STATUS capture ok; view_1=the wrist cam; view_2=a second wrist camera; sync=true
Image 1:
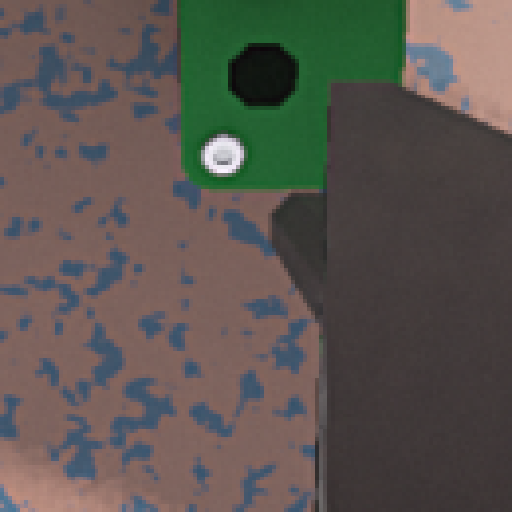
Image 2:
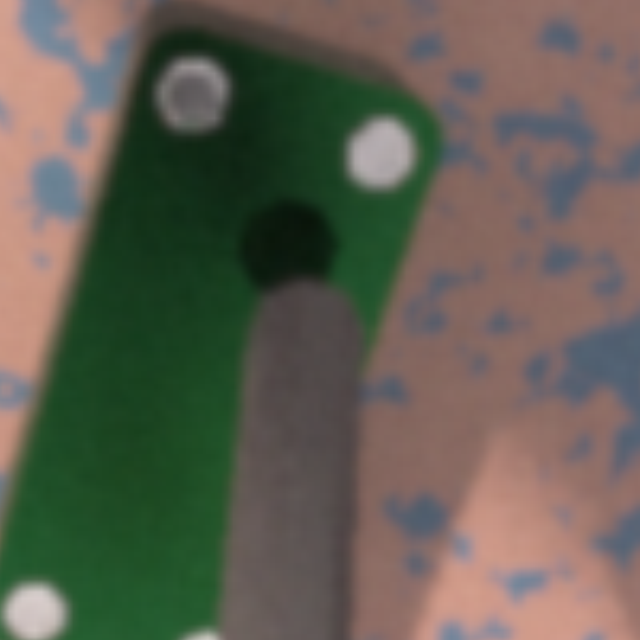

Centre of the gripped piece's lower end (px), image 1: (306, 228)
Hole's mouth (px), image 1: (263, 76)
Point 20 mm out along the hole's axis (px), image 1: (272, 135)
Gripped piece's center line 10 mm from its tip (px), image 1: (314, 236)
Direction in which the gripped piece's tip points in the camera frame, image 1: [-0.02, -0.11, 0.99]
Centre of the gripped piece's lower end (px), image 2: (306, 330)
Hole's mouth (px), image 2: (288, 250)
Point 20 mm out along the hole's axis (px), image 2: (305, 294)
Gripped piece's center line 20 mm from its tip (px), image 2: (295, 490)
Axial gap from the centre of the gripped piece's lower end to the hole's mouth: 42.8 mm
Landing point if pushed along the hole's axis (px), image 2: (270, 229)
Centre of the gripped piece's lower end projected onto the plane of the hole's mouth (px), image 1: (280, 85)
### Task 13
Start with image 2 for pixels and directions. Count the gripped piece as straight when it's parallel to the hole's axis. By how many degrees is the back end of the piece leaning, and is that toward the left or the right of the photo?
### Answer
5°, toward the left.
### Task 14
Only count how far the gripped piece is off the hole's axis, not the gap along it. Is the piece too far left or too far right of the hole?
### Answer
left
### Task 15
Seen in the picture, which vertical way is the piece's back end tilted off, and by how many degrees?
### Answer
Down, 19°
